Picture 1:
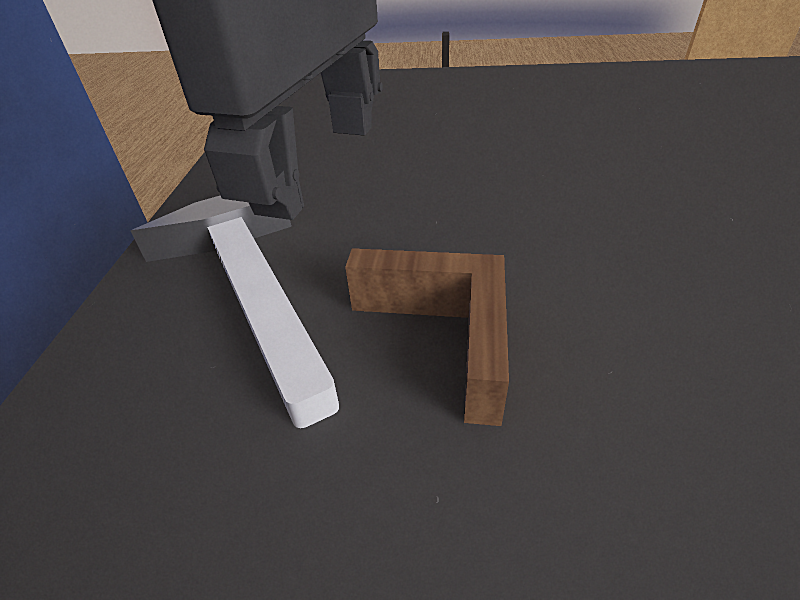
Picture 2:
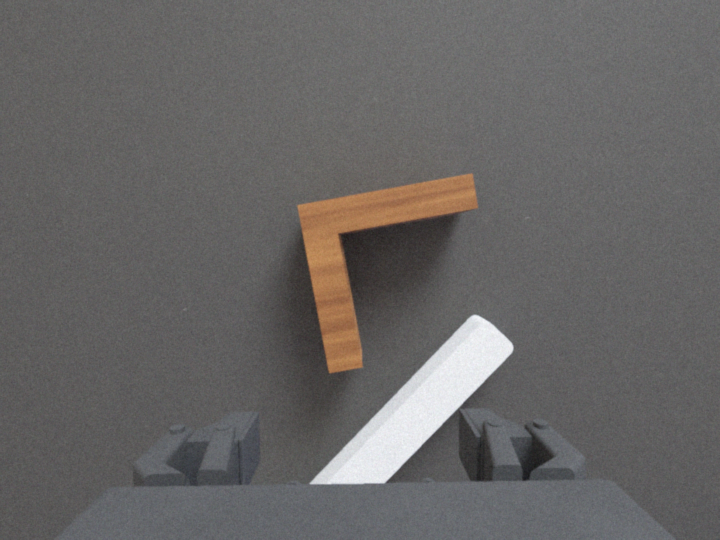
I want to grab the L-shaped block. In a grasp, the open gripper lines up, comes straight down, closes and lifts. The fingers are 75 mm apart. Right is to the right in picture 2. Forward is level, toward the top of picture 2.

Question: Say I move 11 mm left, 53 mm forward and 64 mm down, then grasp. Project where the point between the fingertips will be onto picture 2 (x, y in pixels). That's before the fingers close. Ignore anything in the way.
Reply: [337, 279]

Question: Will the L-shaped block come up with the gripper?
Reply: Yes

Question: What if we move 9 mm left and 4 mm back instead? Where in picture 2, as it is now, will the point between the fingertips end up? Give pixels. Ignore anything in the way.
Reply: [336, 444]

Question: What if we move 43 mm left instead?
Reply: [245, 434]

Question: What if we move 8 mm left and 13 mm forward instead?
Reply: [338, 400]
